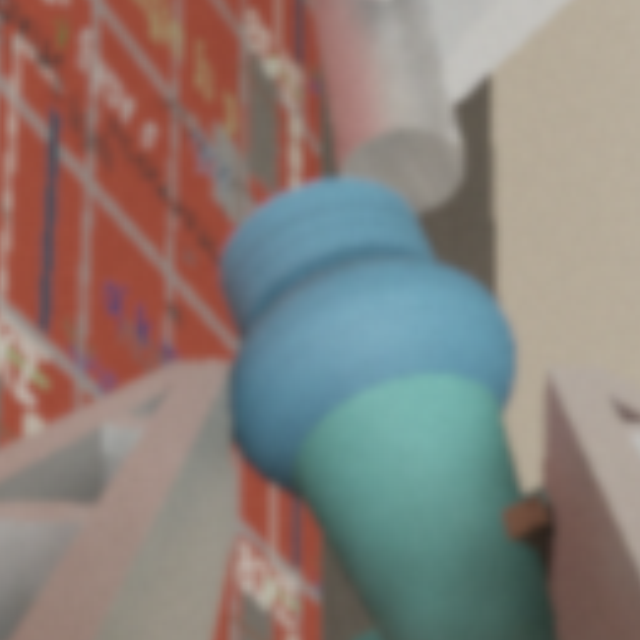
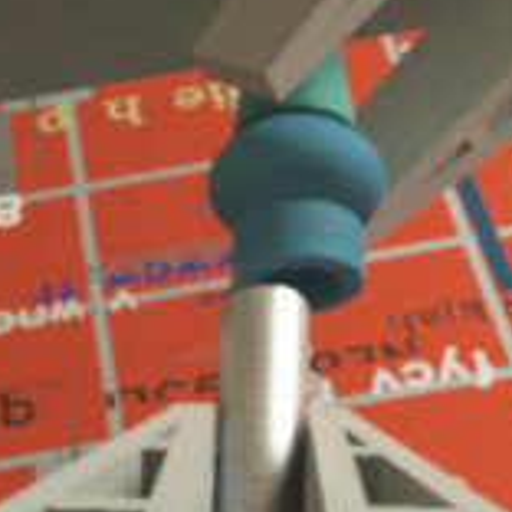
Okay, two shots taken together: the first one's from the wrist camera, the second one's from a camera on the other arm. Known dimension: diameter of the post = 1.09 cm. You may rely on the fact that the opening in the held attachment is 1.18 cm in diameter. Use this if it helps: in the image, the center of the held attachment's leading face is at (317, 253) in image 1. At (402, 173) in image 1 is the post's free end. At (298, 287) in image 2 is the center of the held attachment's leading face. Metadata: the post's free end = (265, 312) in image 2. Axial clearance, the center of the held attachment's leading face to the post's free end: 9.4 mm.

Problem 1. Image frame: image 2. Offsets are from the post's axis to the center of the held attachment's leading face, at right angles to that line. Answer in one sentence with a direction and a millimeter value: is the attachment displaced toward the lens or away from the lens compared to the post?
It is displaced 7.4 mm away from the lens.
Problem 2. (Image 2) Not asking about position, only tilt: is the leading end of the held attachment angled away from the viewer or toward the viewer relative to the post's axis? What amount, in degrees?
10 deg away
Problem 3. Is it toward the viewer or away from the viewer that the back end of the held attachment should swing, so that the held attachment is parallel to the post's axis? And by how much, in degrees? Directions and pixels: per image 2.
10 deg away
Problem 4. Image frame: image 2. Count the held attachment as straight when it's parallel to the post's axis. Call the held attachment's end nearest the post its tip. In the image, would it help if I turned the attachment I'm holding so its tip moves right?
No
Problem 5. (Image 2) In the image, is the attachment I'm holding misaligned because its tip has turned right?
Yes
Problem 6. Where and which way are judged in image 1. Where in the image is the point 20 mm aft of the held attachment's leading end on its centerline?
(390, 430)
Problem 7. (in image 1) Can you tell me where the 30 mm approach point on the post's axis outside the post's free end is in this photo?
(452, 445)
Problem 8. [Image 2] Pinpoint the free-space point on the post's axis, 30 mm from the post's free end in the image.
(271, 128)
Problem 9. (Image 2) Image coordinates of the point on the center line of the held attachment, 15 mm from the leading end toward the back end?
(295, 186)
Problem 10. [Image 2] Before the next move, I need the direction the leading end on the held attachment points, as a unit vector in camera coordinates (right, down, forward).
[0.01, 0.95, -0.30]
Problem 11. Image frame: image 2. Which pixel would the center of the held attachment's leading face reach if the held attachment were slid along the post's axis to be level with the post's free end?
(297, 346)
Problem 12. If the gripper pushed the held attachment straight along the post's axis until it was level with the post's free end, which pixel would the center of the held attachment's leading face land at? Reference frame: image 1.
(306, 173)
